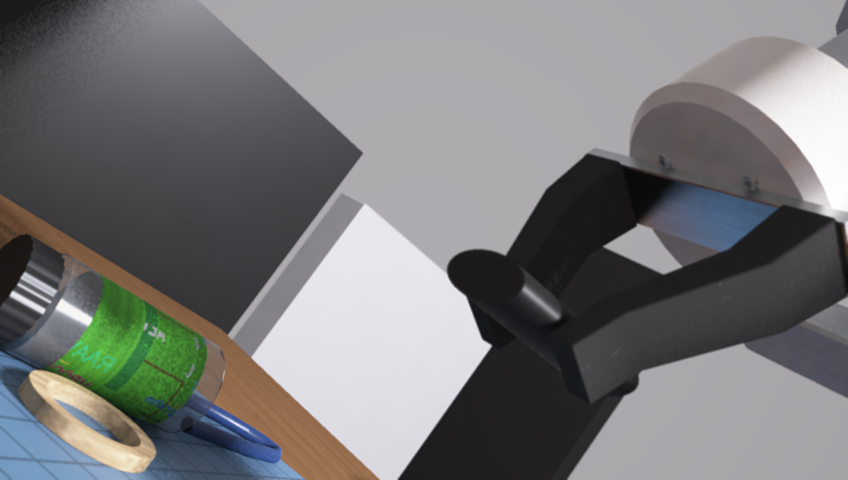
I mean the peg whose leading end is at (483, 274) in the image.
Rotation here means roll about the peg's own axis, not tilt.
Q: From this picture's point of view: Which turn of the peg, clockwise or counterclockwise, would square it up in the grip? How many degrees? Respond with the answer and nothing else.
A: 3° clockwise
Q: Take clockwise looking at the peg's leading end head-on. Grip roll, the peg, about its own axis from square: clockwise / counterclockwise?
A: counterclockwise
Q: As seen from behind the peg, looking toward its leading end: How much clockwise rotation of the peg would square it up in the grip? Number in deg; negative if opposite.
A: -3
